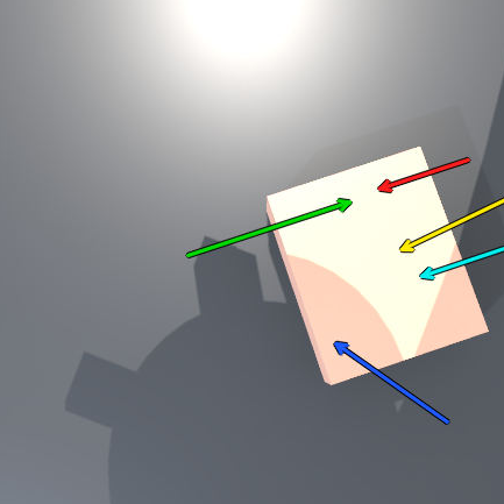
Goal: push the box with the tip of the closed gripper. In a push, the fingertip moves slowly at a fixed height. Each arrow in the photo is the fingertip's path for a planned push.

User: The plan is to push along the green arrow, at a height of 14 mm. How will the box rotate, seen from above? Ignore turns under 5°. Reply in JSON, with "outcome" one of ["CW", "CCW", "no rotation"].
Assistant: {"outcome": "CW"}
